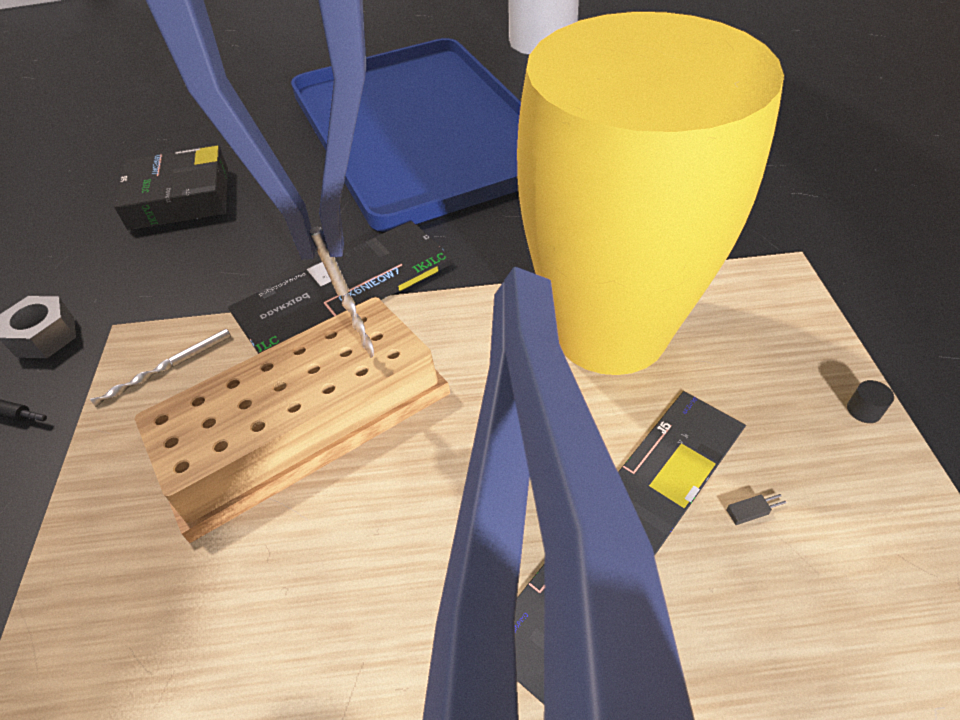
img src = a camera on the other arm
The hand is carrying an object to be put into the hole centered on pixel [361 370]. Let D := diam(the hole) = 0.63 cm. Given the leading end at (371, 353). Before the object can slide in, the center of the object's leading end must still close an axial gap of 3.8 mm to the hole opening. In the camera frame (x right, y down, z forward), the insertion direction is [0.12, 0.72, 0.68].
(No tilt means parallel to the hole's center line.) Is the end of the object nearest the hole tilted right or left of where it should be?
right
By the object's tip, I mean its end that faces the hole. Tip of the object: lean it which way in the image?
Left
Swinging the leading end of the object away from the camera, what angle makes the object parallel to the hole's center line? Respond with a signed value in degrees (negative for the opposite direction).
-5
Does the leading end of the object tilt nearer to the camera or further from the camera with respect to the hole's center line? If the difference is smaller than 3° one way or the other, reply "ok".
further
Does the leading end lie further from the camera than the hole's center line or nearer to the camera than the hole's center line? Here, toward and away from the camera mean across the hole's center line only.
further
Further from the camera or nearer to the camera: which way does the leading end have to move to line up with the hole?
nearer
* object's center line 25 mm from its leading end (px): (355, 318)
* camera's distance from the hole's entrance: 31.9 cm
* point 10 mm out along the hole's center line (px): (356, 355)
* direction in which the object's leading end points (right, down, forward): [0.16, 0.63, 0.76]
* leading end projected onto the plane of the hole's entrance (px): (373, 359)
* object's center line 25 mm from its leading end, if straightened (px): (358, 314)
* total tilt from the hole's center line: 7°
